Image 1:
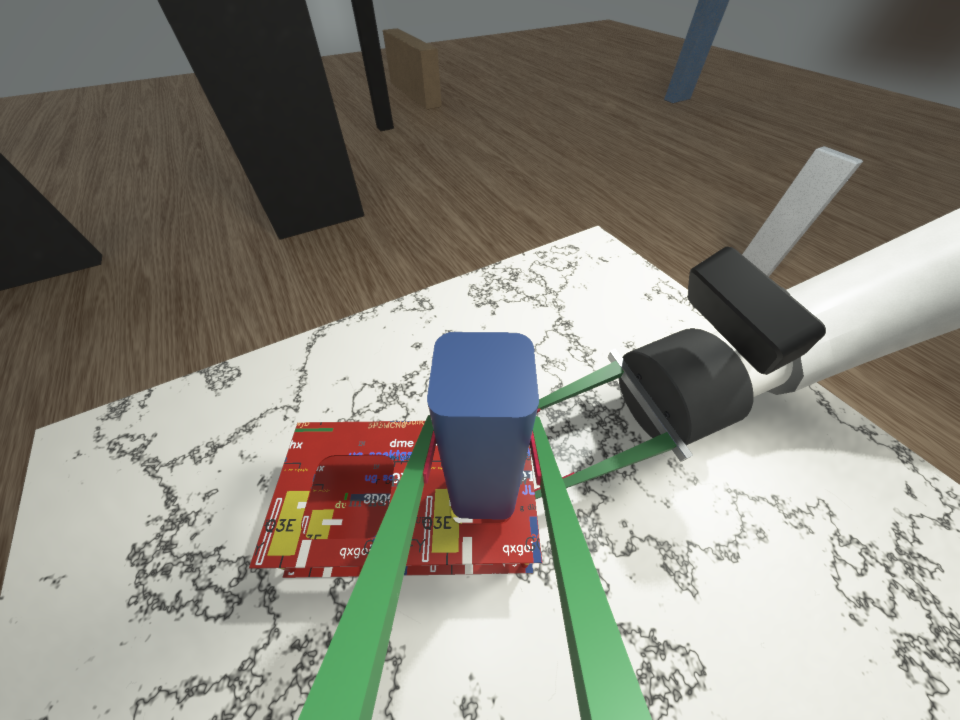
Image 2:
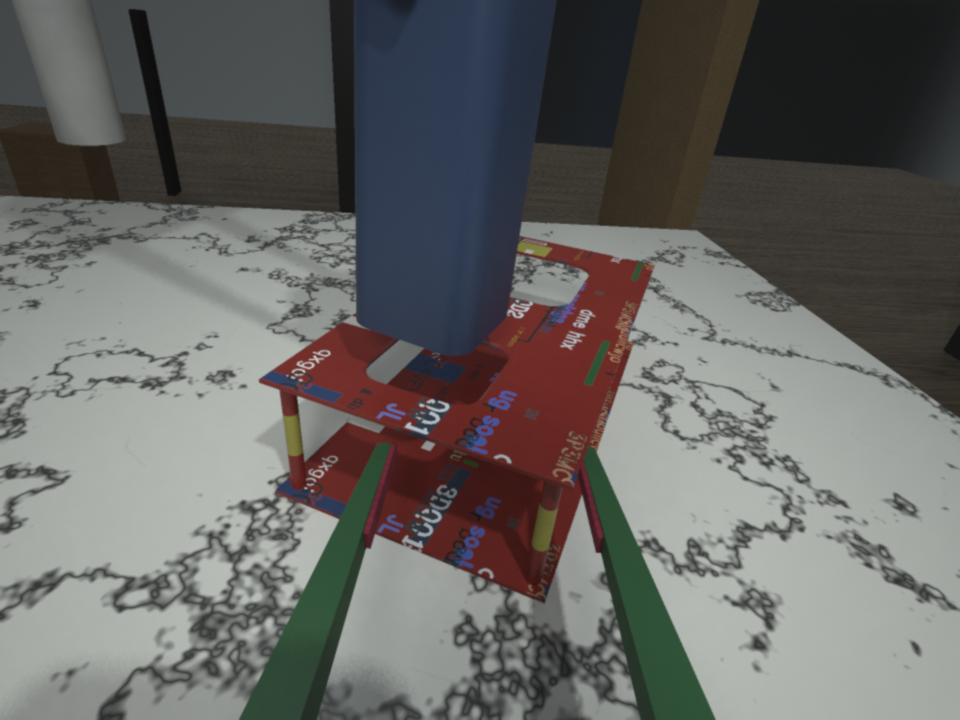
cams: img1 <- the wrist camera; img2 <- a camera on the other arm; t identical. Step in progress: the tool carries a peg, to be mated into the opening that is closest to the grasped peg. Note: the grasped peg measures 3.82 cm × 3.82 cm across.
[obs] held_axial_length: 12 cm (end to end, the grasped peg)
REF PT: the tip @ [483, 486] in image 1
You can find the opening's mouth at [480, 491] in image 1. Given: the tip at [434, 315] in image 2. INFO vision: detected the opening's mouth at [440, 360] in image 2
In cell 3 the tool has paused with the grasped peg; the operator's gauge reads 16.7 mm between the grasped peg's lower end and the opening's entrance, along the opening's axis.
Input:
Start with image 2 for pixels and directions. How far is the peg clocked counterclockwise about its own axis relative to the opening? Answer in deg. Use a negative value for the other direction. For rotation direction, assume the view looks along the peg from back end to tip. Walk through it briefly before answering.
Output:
Across its tip, its midline runs from [382, 298] to [490, 333]
Matched to the opening, that would run from [380, 299] to [491, 332]
So it's rolled about 2° clockwise
=> -2

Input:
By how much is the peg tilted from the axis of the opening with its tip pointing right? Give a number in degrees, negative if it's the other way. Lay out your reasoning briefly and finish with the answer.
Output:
Tip at [434, 315]
50 mm back along its center line: [448, 145]
If it were straight, that would be at [442, 144]
The difference has a component of 5.2 px right
At about 3.85 px/mm, that's 5.2 / 3.85 = 1.4 mm
Its back end leans asin(1.4 / 50) = 2° that way, so its tip points left
=> -2
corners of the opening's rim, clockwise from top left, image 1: [452, 463], [507, 463], [511, 522], [450, 523]
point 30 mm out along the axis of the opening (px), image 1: [480, 476]
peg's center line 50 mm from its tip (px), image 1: [483, 452]
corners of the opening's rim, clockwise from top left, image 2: [356, 372], [415, 322], [515, 349], [471, 409]
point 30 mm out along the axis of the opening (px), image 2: [445, 274]
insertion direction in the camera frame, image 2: [-0.09, 0.85, 0.52]
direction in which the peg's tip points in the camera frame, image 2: [-0.11, 0.85, 0.52]
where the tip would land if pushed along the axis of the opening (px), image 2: [432, 361]
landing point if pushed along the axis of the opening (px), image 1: [483, 494]
